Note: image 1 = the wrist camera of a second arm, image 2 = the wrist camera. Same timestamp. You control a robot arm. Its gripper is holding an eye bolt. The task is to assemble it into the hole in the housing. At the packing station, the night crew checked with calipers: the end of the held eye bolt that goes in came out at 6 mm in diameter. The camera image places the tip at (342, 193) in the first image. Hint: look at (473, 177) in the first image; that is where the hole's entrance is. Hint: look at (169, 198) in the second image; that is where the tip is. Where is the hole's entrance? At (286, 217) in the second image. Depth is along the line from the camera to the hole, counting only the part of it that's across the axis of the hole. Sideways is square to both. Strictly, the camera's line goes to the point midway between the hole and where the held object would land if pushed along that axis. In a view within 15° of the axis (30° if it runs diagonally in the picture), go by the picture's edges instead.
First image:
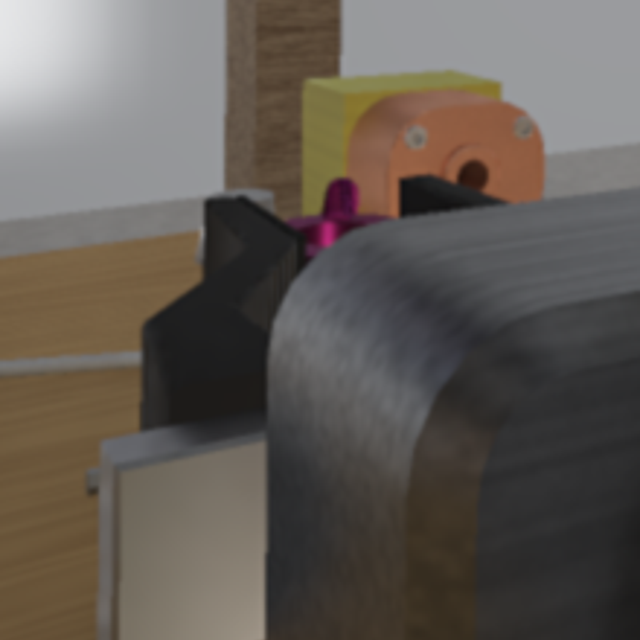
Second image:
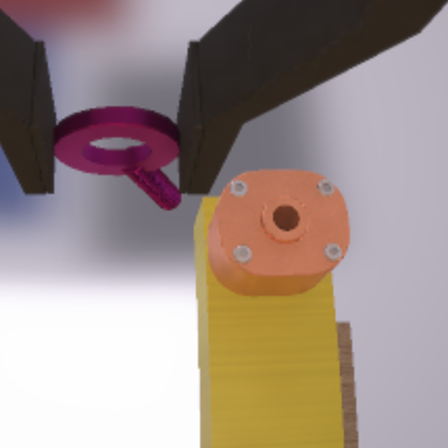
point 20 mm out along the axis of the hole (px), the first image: (521, 196)
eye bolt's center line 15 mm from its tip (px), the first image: (339, 214)
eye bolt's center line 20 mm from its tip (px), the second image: (140, 168)
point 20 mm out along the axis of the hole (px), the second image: (306, 187)
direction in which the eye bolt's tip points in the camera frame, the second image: [0.37, 0.36, 0.86]
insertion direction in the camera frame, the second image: [0.00, 0.41, 0.91]
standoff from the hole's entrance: 8.9 mm
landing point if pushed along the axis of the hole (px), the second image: (167, 211)
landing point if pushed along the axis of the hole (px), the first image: (324, 184)
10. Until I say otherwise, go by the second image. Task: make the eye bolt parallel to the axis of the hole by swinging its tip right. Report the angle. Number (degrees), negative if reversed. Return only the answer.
-19.0
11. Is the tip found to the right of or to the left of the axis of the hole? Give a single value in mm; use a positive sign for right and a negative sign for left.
-27.3
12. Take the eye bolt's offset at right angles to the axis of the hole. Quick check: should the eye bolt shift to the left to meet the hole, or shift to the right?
It should shift to the right.
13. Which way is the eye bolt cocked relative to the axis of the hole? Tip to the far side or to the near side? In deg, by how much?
10.8° to the far side
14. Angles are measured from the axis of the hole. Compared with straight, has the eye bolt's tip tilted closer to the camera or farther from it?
Farther from the camera.
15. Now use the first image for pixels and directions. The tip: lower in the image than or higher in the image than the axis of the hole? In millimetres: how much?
12.1 mm lower
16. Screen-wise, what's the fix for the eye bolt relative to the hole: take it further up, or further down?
Take it further up on the screen.
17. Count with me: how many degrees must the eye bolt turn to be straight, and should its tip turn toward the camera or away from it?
18.8 degrees, toward the camera.
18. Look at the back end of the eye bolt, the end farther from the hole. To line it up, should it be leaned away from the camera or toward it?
Away
